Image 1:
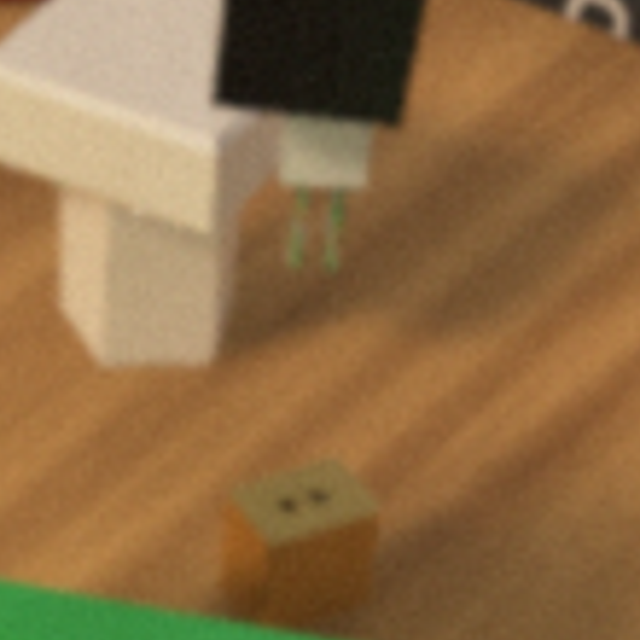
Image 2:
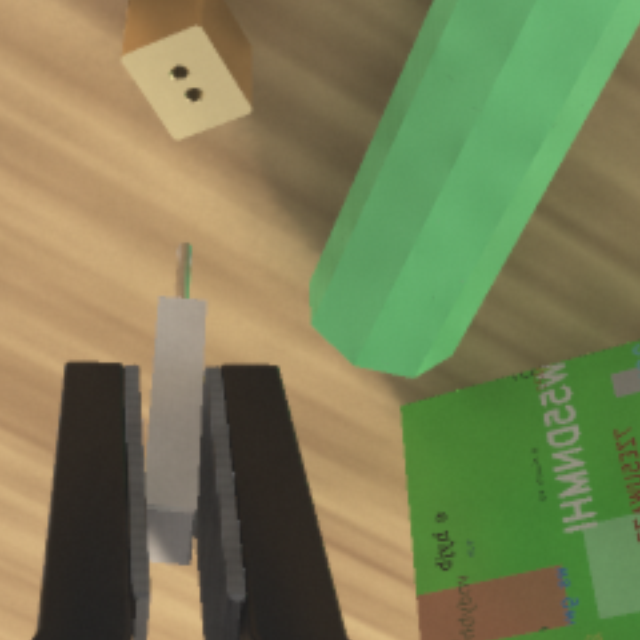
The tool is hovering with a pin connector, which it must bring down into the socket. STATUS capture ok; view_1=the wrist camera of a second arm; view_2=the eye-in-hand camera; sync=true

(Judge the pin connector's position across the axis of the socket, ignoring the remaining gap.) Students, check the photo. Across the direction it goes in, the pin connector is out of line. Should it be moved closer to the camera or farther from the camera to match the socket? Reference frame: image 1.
Farther
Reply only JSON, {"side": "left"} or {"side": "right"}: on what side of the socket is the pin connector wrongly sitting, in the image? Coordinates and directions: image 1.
{"side": "left"}
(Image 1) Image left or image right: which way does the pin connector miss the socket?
Image left
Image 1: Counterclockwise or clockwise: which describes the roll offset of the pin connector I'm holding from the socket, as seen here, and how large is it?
Clockwise, 31°.
